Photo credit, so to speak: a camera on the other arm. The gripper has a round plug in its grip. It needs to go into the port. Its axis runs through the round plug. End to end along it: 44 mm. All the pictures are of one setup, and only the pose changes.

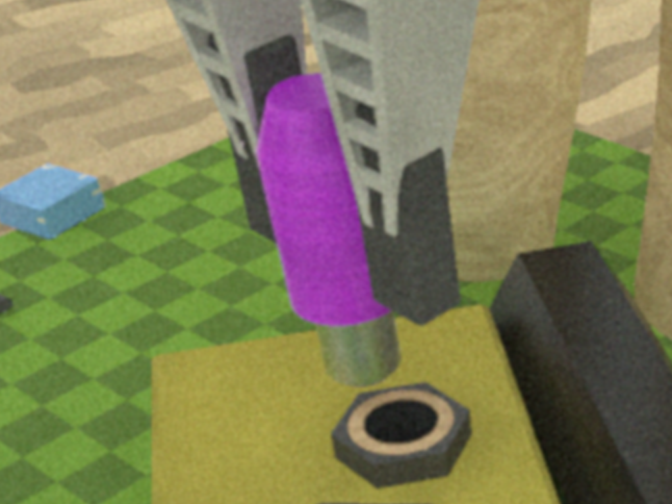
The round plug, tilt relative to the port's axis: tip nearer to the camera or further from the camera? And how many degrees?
Further, 2 degrees
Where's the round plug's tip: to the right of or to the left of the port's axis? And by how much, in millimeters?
Left, 4 mm
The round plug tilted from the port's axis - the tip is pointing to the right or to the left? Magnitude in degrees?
Right, 2 degrees
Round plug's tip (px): (365, 370)
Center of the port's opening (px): (400, 421)
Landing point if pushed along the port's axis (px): (373, 427)
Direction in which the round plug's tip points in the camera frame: [0.04, 0.77, 0.63]

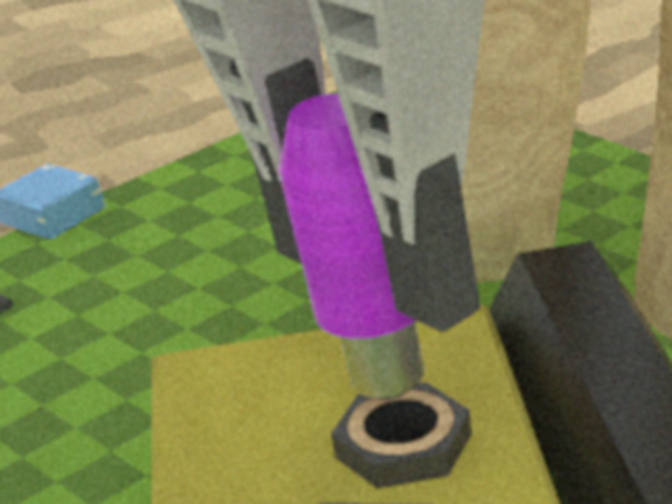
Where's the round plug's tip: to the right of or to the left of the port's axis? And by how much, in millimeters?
Left, 1 mm
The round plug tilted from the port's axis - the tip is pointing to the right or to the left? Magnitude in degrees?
Right, 4 degrees
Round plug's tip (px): (389, 384)
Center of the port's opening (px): (400, 421)
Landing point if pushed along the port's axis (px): (394, 417)
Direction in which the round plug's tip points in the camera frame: [0.08, 0.79, 0.61]

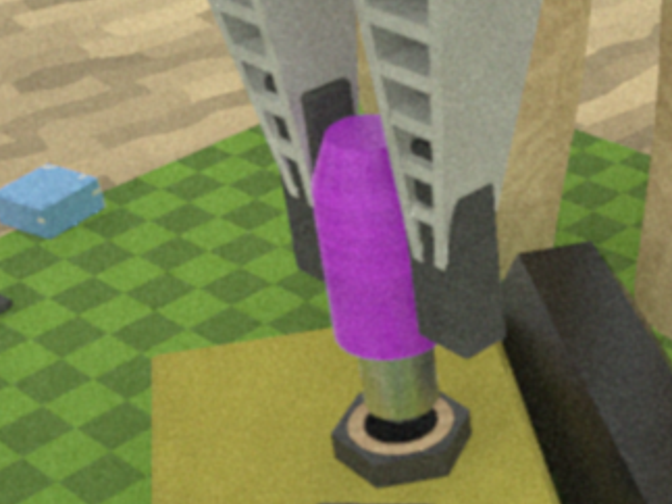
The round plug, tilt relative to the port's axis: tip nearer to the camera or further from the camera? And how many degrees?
0 degrees
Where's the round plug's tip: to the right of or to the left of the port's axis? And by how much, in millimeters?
Right, 1 mm
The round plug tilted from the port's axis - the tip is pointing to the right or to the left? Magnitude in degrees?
0 degrees
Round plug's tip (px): (403, 405)
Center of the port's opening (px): (400, 421)
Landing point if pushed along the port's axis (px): (406, 427)
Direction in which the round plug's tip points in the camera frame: [0.02, 0.80, 0.61]

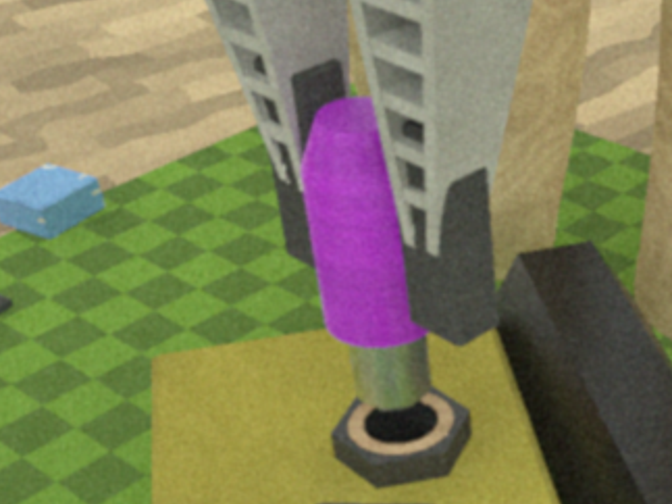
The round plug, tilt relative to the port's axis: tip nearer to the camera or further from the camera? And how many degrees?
0 degrees
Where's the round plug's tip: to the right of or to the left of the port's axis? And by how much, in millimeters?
0 mm
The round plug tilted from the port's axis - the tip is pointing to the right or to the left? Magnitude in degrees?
0 degrees
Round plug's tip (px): (394, 394)
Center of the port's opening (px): (400, 421)
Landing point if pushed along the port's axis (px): (400, 435)
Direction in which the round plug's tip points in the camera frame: [0.01, 0.79, 0.61]

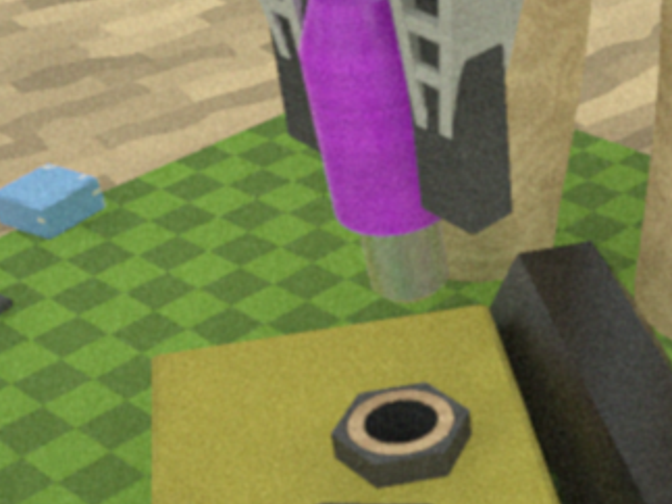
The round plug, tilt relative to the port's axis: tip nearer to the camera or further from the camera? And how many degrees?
Further, 3 degrees
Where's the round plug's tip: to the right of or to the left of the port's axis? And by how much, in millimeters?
Right, 4 mm
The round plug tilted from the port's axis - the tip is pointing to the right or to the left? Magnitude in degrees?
Right, 3 degrees
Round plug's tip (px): (411, 286)
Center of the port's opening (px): (400, 421)
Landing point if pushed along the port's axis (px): (427, 418)
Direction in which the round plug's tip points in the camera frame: [0.06, 0.75, 0.66]

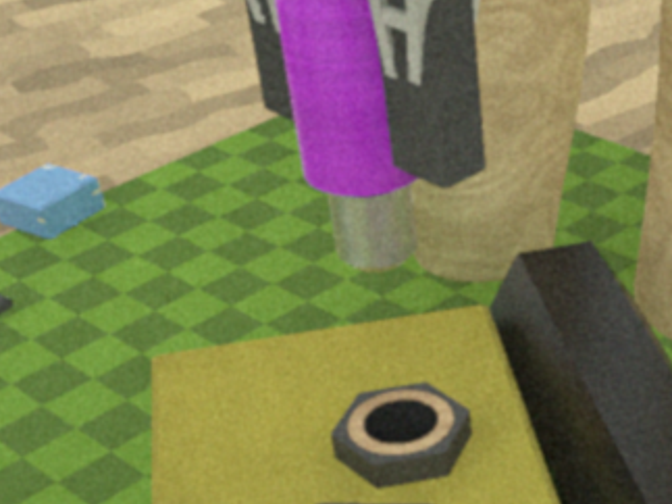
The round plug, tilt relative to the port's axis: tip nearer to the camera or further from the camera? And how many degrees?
0 degrees
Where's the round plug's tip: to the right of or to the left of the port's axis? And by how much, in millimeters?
0 mm
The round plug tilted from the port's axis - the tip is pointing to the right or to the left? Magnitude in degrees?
0 degrees
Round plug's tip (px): (378, 257)
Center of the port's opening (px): (400, 421)
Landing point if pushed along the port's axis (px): (400, 421)
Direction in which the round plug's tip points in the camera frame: [0.02, 0.80, 0.61]

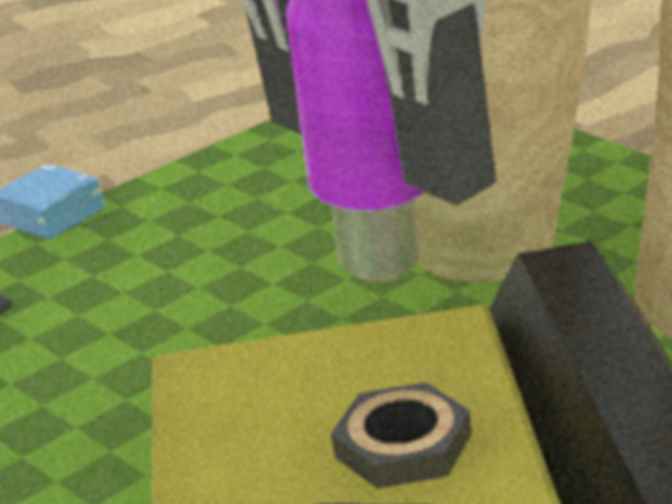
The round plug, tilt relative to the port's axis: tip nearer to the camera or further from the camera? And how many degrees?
Further, 3 degrees
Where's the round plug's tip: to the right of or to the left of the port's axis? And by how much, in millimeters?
0 mm
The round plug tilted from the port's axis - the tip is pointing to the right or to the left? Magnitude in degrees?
Left, 2 degrees
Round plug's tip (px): (379, 265)
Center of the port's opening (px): (400, 421)
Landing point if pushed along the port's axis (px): (400, 422)
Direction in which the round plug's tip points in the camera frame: [-0.02, 0.77, 0.64]

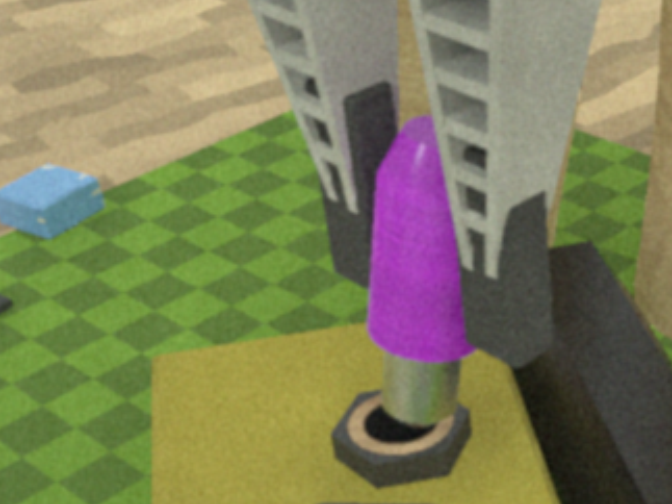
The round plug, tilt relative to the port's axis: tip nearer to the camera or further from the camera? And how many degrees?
Nearer, 1 degree
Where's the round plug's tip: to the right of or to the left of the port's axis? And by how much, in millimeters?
Right, 3 mm
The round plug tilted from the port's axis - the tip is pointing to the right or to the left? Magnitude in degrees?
Left, 10 degrees
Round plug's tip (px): (418, 410)
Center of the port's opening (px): (400, 421)
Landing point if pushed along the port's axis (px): (421, 435)
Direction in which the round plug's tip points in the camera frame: [-0.15, 0.81, 0.56]
